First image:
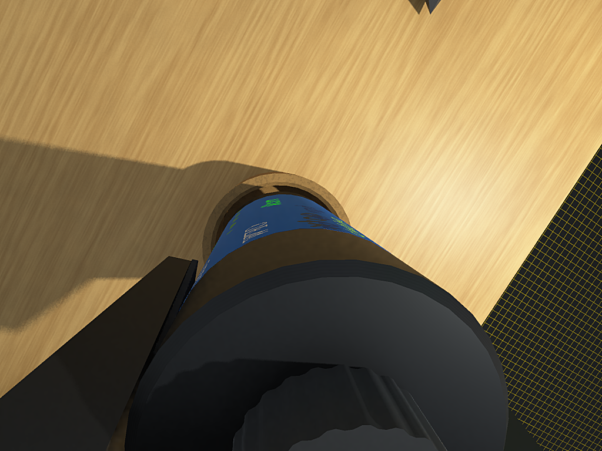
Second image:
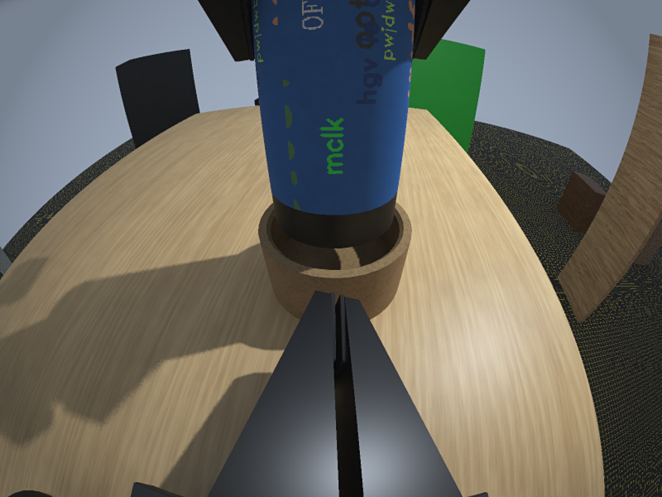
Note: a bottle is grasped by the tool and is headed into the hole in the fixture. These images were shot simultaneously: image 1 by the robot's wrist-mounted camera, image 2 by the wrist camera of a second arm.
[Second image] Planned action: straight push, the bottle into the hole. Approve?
Yes. It's lined up and straight, so guide it straight in.
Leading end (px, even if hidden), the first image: [280, 249]
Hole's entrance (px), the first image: [279, 249]
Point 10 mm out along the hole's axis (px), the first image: [281, 254]
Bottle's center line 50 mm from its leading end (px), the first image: [288, 279]
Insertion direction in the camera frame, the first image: [-0.12, -0.18, 0.98]
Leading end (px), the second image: [334, 211]
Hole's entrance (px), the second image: [335, 219]
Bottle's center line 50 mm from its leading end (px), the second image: [334, 120]
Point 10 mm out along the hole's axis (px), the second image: [335, 203]
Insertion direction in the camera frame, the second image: [0.01, 0.74, 0.68]
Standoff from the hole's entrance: 4.3 mm
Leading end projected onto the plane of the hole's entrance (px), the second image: [334, 217]
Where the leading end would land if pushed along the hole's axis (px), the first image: [280, 247]
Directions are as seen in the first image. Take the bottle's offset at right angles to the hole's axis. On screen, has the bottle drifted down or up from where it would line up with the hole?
Up
